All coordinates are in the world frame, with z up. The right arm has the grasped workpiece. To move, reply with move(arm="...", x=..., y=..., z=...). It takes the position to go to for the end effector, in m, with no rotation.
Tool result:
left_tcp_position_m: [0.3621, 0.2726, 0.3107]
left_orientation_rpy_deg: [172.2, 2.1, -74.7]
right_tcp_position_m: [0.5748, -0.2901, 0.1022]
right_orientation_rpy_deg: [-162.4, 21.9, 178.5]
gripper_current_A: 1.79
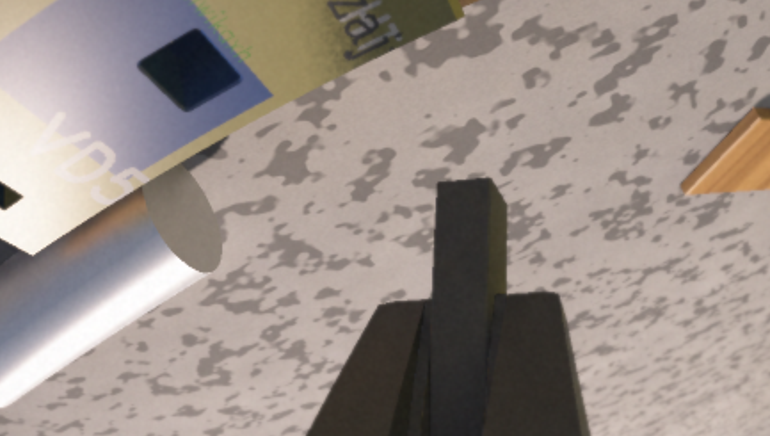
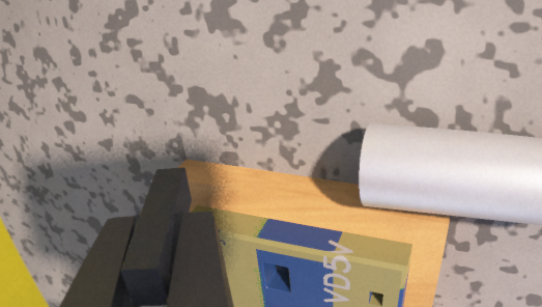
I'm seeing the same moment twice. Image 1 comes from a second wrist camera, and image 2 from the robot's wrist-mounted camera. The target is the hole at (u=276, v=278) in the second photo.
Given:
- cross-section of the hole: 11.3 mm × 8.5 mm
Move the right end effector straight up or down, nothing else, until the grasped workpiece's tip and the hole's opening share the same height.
move(arm="right", x=0.5748, y=-0.2901, z=0.0917)
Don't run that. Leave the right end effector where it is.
move(arm="right", x=0.5748, y=-0.2901, z=0.1022)
